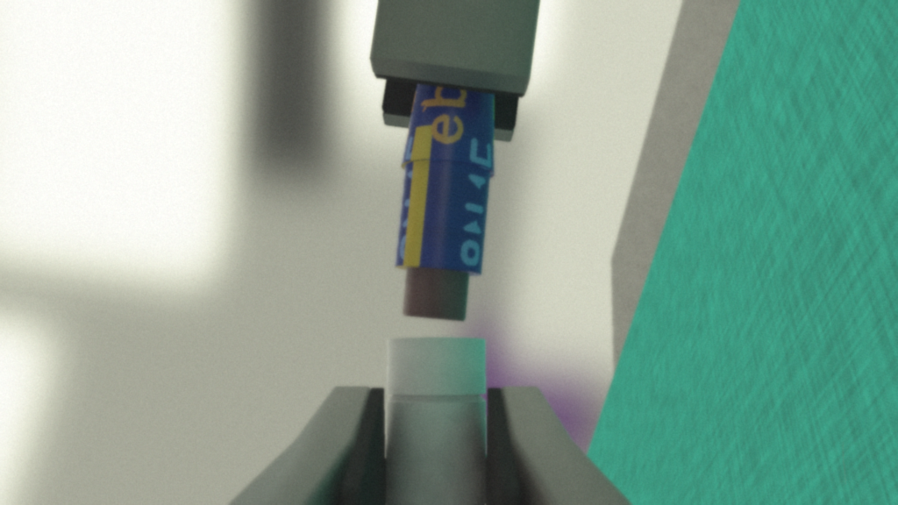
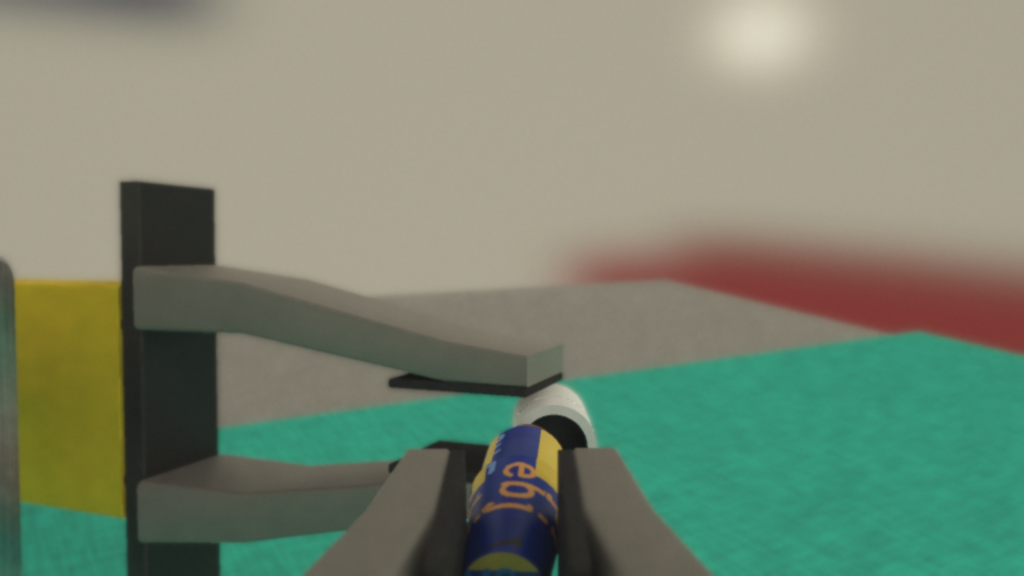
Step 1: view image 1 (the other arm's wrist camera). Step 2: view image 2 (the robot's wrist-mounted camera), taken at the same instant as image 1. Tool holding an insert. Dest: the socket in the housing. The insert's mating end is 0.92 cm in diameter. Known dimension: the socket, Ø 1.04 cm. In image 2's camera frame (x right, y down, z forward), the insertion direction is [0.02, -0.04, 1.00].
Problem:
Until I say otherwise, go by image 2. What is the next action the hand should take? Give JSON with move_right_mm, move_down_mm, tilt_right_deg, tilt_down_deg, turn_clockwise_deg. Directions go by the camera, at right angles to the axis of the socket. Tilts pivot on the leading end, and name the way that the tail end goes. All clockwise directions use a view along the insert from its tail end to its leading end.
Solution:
{"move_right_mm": 4.4, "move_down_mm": 0.3, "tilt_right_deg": 4, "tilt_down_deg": -6, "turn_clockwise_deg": 0}
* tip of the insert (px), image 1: [433, 318]
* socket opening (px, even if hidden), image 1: [436, 339]
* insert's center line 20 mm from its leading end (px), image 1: [446, 181]
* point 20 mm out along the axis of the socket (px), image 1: [436, 207]
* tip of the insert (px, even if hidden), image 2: [528, 450]
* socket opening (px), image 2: [554, 447]
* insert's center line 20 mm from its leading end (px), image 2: [519, 498]
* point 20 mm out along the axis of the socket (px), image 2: [559, 481]
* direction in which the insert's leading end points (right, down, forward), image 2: [0.08, -0.14, 0.99]
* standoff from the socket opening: 0.0028 m
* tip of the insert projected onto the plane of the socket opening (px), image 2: [527, 445]
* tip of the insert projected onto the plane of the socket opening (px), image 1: [433, 338]
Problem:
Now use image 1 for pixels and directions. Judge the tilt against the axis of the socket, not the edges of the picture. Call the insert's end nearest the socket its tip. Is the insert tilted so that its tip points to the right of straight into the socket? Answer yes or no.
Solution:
no
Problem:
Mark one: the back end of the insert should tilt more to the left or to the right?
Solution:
left
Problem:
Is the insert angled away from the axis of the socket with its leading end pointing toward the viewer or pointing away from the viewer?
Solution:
away
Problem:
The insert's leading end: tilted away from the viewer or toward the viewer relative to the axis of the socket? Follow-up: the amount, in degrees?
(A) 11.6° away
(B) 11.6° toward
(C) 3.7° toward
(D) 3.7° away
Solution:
D
